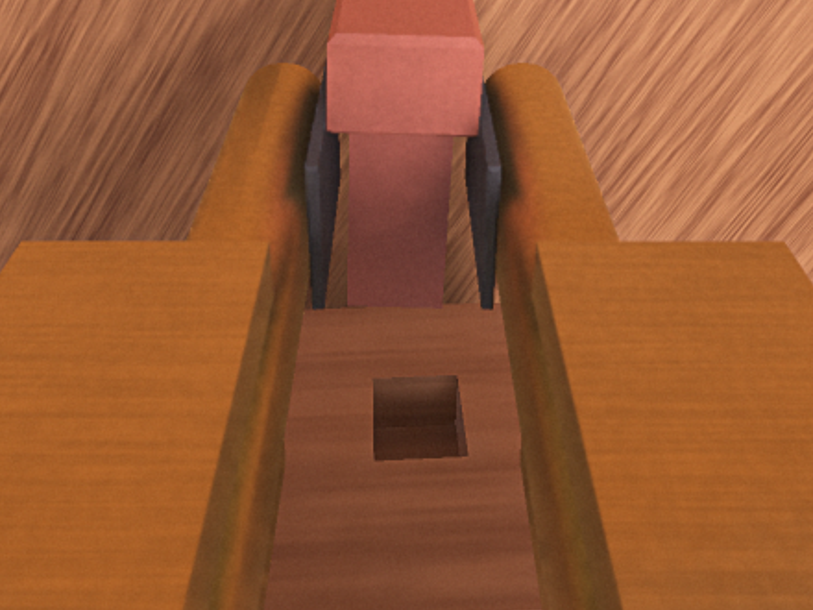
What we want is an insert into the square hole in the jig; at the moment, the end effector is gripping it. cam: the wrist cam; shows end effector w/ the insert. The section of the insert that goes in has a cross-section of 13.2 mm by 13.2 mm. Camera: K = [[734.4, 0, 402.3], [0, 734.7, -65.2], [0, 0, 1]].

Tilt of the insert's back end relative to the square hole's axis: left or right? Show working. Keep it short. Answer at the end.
Tip at (394, 276)
30 mm back along its center line: (402, 97)
If it were straight, that would be at (394, 94)
The difference has a component of 7.7 px right
At about 7.41 px/mm, that's 7.7 / 7.41 = 1.0 mm
Its back end leans asin(1.0 / 30) = 2° that way, so its tip points left
Final answer: right
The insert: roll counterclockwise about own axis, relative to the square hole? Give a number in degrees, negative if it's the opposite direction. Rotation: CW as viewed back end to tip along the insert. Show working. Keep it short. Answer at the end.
Across its tip, its midline runs from (356, 275) to (433, 277)
Matched to the square hole, that would run from (356, 276) to (433, 275)
So it's rolled about 3° clockwise
Final answer: -3
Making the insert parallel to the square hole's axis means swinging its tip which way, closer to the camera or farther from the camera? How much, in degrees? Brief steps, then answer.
Tip at (394, 276)
30 mm back along its center line: (402, 97)
If it were straight, that would be at (394, 94)
The difference has a component of 3.2 px closer to the camera
At about 3.72 px/mm, that's 3.2 / 3.72 = 0.9 mm
Its back end leans asin(0.9 / 30) = 2° that way, so its tip points farther from the camera
Final answer: closer, 2°
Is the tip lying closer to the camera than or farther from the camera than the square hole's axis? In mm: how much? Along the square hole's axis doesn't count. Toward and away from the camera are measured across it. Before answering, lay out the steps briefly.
Tip at (394, 276), square hole at (418, 415)
Gap along the axis ≈ 29.3 mm
Pushed straight in, it lands at (395, 427)
Its miss has a component of 12.3 px closer to the camera
Scale that way ≈ 5.77 px/mm
Offset = 12.3 / 5.77 = 2.1 mm
Final answer: closer, 2.1 mm
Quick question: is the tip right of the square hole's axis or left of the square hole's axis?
left
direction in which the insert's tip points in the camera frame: [-0.04, 0.95, 0.32]
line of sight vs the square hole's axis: 40°
